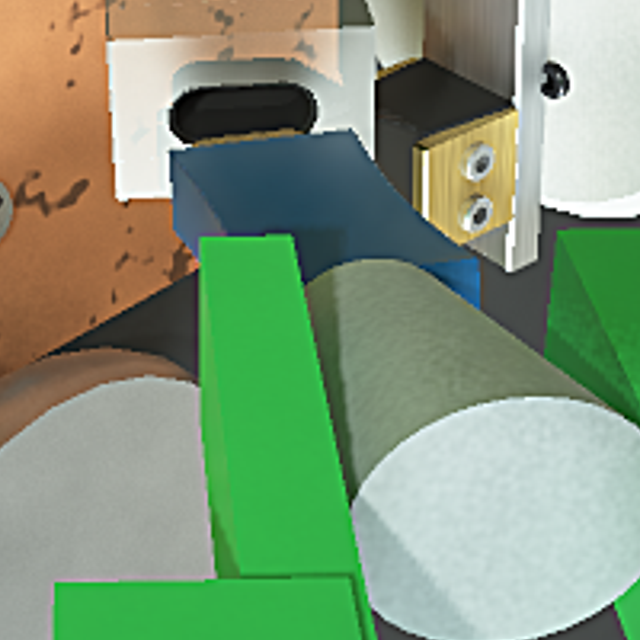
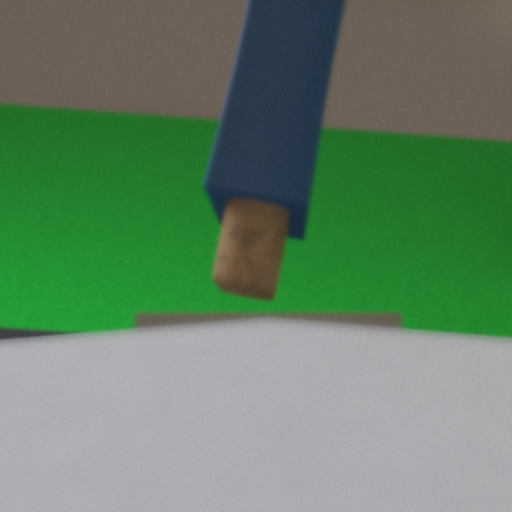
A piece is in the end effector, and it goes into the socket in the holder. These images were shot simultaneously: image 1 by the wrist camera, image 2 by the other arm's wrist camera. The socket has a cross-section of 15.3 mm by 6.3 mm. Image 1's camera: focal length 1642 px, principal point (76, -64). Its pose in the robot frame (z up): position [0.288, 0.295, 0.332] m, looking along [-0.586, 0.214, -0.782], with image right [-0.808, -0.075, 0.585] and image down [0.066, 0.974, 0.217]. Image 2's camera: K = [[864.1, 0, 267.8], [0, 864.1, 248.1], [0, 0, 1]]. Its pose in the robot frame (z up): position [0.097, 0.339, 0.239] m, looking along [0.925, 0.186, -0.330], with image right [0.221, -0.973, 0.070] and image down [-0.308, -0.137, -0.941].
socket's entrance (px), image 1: (243, 115)
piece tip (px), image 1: (247, 157)
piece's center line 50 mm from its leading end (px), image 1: (398, 366)
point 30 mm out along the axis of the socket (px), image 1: (271, 272)
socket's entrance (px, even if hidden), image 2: (268, 348)
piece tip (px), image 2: (244, 291)
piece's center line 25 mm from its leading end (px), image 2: (294, 41)
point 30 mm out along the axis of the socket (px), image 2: (268, 57)
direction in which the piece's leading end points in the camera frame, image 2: [-0.19, 0.97, -0.14]
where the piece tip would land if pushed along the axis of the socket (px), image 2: (244, 348)
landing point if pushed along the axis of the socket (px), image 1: (242, 132)

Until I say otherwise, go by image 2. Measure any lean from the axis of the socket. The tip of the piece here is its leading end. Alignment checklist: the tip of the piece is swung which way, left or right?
left

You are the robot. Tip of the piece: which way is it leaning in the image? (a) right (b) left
b

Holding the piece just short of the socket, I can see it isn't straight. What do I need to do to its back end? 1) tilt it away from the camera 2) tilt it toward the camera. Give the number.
1

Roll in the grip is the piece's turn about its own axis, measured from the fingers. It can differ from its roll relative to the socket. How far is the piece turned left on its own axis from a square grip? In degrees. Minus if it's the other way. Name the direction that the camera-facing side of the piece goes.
-3

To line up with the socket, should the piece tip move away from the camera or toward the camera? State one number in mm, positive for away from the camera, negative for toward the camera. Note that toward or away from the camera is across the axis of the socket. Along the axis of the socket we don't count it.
-0.1

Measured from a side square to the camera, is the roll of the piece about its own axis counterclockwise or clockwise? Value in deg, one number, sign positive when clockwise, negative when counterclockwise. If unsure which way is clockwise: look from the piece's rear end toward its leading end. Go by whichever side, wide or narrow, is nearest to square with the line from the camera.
4

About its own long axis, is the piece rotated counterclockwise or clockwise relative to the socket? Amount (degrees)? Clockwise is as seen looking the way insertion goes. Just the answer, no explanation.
0°

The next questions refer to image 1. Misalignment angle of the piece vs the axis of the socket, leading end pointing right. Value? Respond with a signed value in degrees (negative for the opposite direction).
-10
